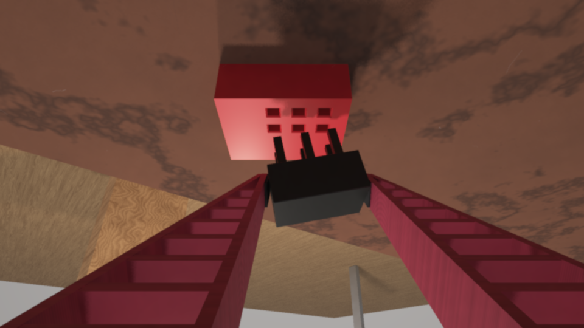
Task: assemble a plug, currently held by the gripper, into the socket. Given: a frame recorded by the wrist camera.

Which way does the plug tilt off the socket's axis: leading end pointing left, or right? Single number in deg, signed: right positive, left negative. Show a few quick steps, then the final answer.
Leading end at x=303, y=142
30 mm back along its center line: x=319, y=202
If it were straight, that would be at x=305, y=203
The difference has a component of 13.8 px right
At about 2.47 px/mm, that's 13.8 / 2.47 = 5.6 mm
Its back end leans asin(5.6 / 30) = 11° that way, so its leading end points left
Answer: -11
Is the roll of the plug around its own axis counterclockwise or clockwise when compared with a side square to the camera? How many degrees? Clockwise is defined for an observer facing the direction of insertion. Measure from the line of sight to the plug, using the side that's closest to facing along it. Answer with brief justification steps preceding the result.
Across its leading end, its midline runs from x=273, y=147 to x=333, y=138
Square to the camera, that would run from x=274, y=150 to x=333, y=135
So it's rolled about 10° clockwise
Answer: Clockwise, 10°
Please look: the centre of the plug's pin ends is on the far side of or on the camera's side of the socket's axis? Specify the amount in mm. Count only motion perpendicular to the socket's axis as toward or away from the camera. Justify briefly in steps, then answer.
Leading end at x=303, y=142, socket at x=298, y=121
Gap along the axis ≈ 14.9 mm
Pushed straight in, it lands at x=303, y=117
Its miss has a component of 3.9 px towards the camera
Scale that way ≈ 1.33 px/mm
Offset = 3.9 / 1.33 = 2.9 mm
Answer: Camera's side, 2.9 mm
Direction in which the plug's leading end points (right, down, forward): [-0.19, -0.84, 0.51]
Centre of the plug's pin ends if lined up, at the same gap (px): x=299, y=146
